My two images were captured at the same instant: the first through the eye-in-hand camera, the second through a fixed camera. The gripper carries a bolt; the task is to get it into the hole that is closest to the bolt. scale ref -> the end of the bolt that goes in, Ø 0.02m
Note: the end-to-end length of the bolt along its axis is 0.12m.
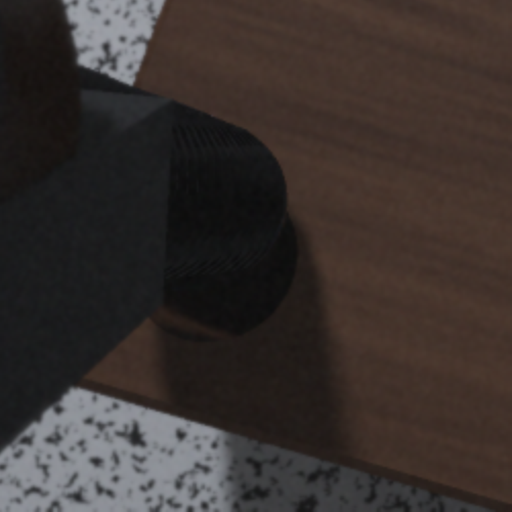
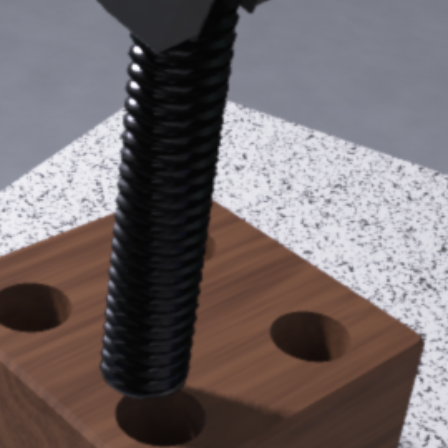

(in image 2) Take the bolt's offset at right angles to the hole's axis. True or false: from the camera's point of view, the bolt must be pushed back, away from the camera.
False

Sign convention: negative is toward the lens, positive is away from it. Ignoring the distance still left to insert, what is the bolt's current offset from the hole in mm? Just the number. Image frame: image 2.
4

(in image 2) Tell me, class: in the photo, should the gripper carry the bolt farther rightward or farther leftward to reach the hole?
It should carry it farther rightward.

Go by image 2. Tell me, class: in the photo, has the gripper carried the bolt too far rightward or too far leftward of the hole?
It has carried it too far leftward.

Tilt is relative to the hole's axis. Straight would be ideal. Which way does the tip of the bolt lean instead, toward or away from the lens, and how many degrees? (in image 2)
Toward the lens, 1.5°

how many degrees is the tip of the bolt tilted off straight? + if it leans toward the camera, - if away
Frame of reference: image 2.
+1.5°
